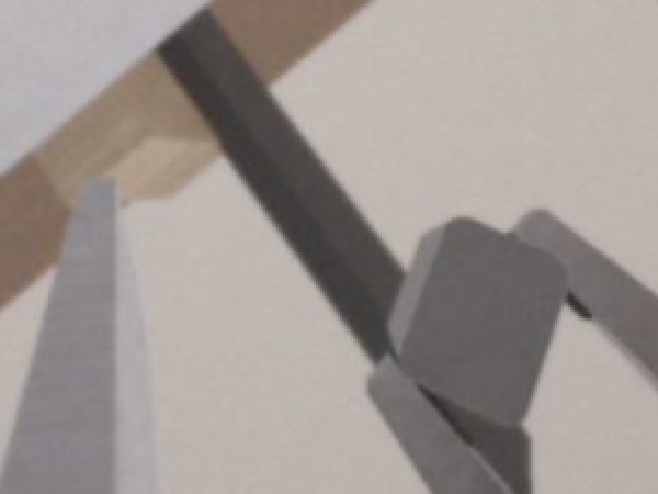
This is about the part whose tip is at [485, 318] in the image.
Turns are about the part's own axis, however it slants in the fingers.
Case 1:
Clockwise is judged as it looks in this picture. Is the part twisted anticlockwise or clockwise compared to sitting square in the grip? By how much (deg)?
24° anticlockwise
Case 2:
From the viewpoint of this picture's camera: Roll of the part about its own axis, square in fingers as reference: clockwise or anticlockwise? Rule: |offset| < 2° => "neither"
Anticlockwise
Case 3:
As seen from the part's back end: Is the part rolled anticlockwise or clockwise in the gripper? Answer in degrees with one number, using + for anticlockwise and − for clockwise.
-24
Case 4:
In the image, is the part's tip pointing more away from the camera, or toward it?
Toward
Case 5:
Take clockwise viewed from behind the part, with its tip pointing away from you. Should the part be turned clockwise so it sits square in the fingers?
No
